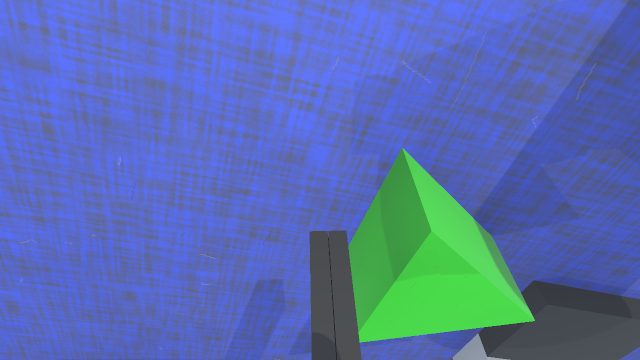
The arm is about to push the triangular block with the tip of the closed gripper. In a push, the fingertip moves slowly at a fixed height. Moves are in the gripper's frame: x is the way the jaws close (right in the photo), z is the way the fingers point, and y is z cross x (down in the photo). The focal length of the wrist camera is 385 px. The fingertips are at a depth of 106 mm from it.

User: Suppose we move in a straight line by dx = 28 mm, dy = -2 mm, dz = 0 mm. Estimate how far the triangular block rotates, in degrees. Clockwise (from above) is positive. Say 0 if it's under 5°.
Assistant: 22

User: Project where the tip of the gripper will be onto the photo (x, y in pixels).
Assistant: (430, 248)
